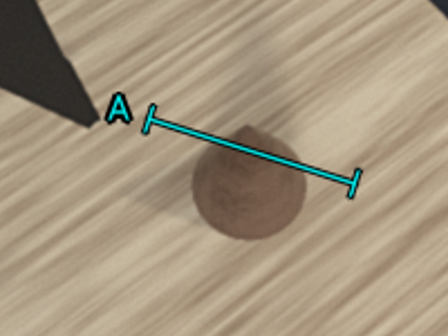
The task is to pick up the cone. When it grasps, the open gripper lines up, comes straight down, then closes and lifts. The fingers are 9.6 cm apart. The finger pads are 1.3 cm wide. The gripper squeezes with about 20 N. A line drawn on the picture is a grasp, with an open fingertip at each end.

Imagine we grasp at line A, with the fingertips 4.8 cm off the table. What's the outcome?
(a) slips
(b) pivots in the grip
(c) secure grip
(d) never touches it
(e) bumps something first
c
